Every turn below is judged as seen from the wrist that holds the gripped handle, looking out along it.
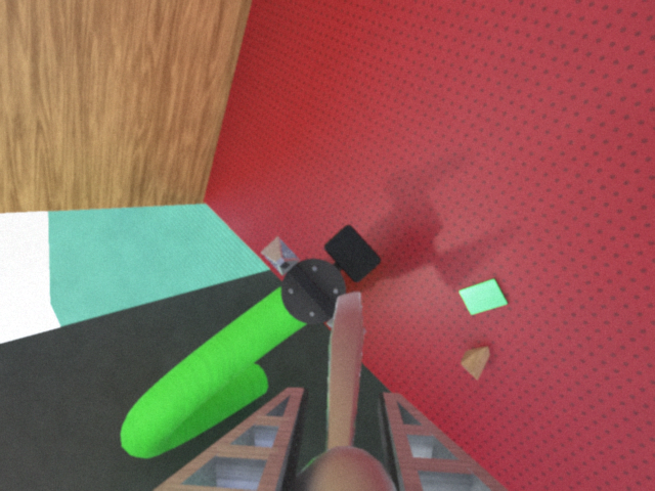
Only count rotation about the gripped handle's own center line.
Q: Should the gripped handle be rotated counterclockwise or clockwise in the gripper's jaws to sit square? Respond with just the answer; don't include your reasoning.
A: Clockwise

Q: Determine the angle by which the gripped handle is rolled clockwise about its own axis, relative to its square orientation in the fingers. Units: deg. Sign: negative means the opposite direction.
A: -17
